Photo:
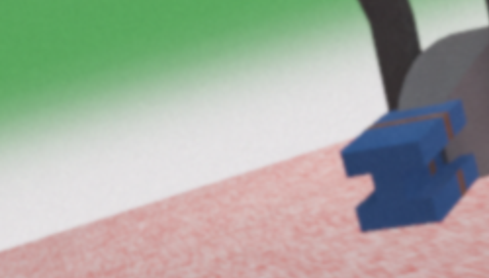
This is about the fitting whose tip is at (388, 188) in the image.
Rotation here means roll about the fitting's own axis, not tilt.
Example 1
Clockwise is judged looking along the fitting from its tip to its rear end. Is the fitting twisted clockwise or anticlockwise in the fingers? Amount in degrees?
clockwise, 5.0°
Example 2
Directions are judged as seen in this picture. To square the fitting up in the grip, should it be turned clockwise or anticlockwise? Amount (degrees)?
anticlockwise, 5.0°
